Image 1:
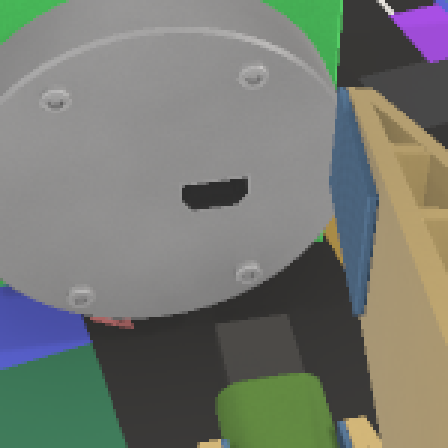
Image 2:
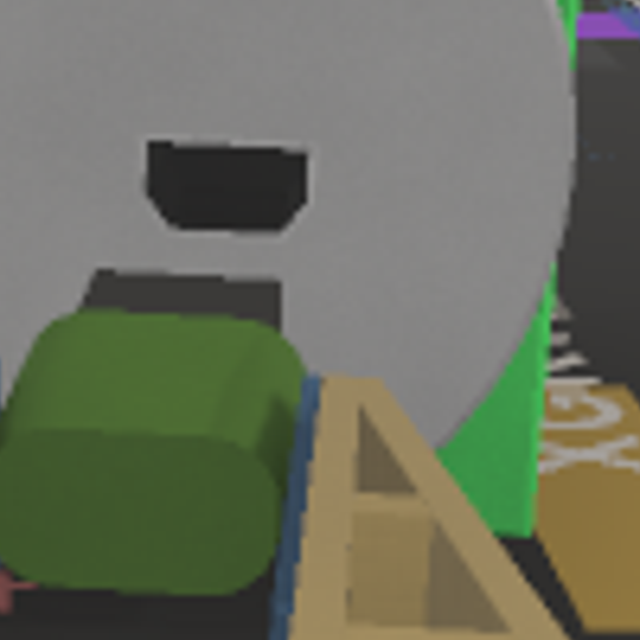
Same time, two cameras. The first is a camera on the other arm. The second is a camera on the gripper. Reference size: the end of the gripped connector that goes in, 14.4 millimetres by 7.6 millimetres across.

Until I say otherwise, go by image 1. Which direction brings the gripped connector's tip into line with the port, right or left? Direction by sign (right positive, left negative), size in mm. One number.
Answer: 0
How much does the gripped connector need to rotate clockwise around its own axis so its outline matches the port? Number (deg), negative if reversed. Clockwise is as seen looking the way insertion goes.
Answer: 0.0
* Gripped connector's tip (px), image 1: [250, 329]
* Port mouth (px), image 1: [215, 194]
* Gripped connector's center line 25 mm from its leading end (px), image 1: [279, 440]
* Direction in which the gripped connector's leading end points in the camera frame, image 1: [-0.16, -0.62, 0.76]
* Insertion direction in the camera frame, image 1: [-0.16, -0.62, 0.77]
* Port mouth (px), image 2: [226, 188]
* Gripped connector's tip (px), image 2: [187, 320]
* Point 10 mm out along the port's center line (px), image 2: [217, 219]
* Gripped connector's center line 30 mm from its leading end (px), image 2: [143, 469]
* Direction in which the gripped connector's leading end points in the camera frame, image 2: [0.04, -0.35, 0.94]
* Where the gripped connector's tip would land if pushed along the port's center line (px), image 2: [226, 187]
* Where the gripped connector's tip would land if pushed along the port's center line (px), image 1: [215, 194]
